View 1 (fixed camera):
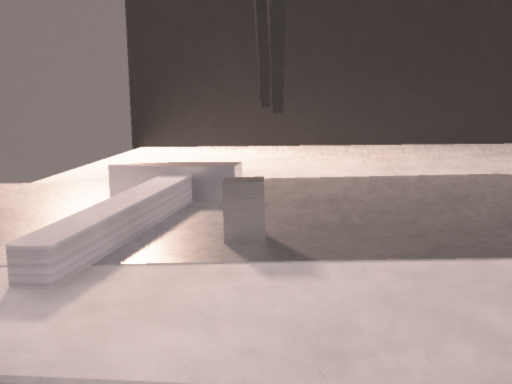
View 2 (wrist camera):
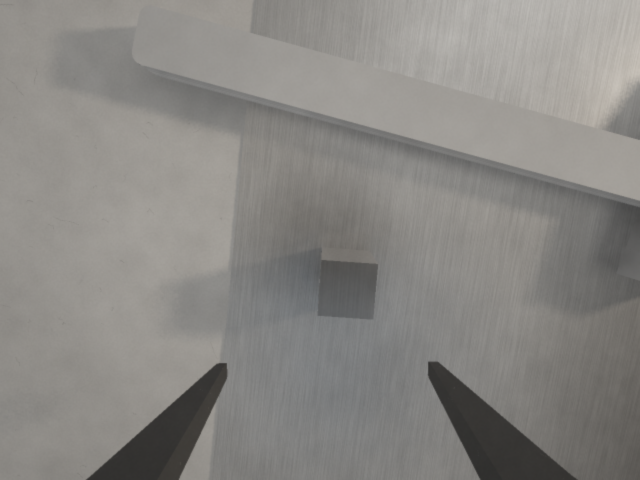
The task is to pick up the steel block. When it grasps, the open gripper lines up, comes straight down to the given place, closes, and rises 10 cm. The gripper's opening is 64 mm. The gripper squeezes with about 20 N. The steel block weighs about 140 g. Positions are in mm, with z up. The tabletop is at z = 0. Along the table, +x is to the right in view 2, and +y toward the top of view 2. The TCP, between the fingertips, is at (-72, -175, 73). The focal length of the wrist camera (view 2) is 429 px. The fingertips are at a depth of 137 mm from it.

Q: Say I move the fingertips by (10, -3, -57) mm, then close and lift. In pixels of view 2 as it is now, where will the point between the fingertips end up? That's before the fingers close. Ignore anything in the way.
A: (348, 320)

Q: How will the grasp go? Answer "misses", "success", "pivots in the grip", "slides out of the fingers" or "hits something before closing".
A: misses

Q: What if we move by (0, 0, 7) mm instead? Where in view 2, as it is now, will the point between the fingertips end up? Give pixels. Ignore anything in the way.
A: (327, 379)

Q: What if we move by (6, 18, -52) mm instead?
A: (340, 277)
